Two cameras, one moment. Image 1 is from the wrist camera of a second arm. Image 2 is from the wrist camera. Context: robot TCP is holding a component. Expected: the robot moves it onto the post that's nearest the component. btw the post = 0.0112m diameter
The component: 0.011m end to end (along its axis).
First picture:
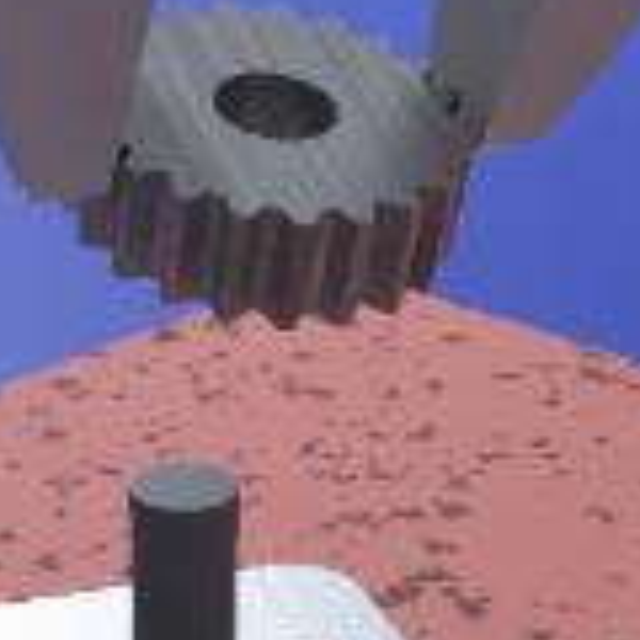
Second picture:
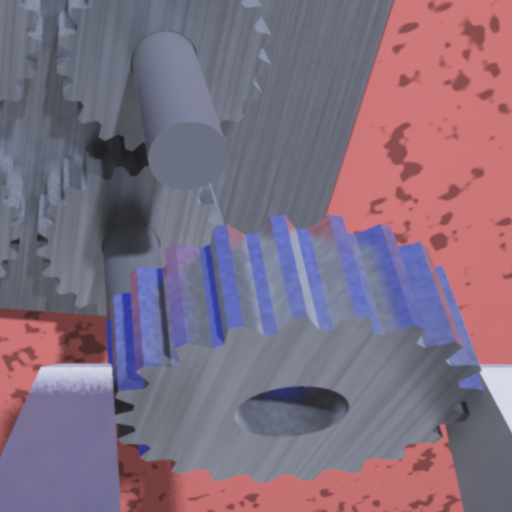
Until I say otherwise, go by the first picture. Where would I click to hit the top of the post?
(184, 485)
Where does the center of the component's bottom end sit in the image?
(258, 209)
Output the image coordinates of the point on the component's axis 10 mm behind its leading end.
(273, 117)
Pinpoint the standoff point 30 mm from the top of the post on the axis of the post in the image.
(184, 199)
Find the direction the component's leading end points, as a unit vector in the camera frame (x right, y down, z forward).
[-0.16, 0.72, 0.68]
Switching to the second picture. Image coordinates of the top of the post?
(187, 156)
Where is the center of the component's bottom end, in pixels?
(272, 317)
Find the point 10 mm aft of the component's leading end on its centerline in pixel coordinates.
(289, 401)
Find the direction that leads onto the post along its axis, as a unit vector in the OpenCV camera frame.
[0.00, -0.50, 0.86]
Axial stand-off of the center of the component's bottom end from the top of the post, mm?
29.4 mm
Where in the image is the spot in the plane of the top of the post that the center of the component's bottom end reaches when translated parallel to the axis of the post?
(228, 178)
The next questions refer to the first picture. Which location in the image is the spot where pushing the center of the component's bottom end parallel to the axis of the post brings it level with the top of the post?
(253, 489)
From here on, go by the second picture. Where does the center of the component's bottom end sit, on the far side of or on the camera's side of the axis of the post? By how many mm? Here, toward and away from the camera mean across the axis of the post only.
5.4 mm to the far side
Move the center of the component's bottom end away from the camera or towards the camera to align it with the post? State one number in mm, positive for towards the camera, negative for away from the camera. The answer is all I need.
5.4
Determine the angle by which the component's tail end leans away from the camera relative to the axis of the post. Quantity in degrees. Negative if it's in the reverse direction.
16
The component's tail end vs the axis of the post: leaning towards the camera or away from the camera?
away
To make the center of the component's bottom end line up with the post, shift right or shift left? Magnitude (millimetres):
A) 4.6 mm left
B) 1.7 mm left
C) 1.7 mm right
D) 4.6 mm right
A
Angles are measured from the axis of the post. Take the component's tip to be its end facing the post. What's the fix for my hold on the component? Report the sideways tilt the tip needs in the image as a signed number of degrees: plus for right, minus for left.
-5°
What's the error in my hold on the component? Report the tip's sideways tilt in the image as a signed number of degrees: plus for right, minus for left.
5°
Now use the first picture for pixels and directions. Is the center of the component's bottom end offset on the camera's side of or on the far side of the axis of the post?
camera's side
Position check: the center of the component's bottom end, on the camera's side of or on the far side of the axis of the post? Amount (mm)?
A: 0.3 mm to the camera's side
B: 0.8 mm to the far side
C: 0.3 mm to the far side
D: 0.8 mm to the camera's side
D
